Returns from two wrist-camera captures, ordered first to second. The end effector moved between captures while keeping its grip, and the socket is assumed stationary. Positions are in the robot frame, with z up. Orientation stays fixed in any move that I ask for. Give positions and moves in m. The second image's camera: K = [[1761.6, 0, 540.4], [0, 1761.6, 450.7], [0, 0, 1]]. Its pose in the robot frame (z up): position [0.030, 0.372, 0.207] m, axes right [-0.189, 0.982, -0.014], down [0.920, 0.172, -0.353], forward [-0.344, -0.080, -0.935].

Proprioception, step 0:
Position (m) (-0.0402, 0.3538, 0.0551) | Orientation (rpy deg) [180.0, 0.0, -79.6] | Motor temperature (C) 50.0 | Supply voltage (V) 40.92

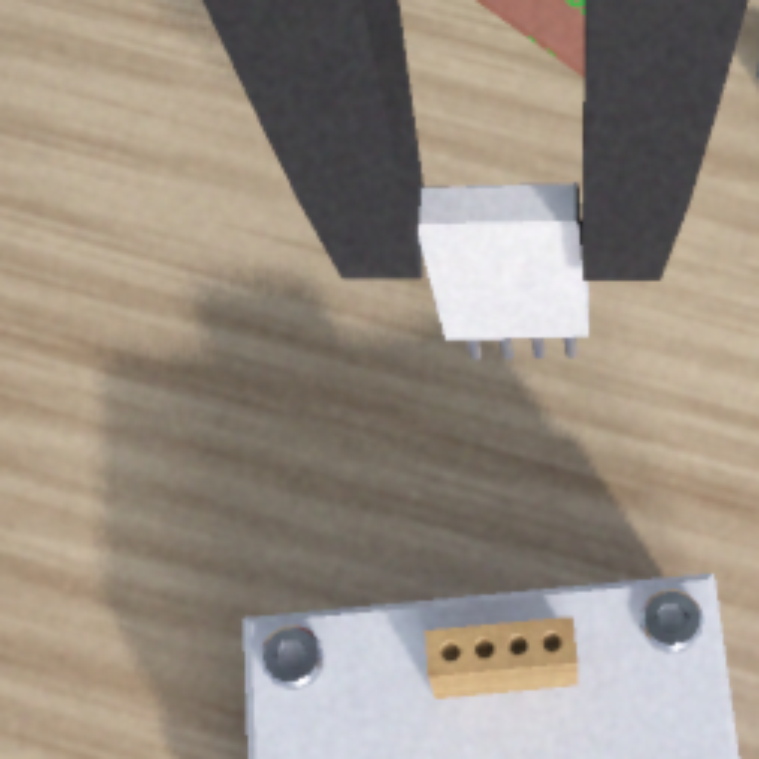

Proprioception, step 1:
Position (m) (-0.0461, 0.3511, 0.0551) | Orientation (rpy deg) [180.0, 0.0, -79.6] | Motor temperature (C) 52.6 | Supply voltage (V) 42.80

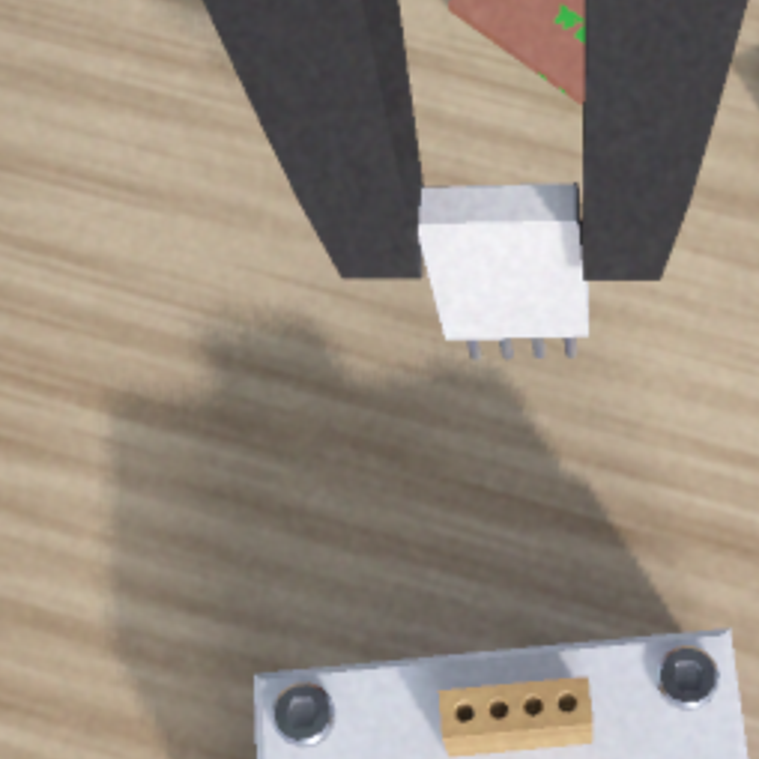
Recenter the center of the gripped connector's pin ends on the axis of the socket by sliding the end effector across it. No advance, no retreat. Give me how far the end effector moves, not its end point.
(0.0384, 0.0067, 0.0000)

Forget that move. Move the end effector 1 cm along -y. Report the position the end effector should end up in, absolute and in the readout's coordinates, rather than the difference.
(-0.0461, 0.3411, 0.0551)
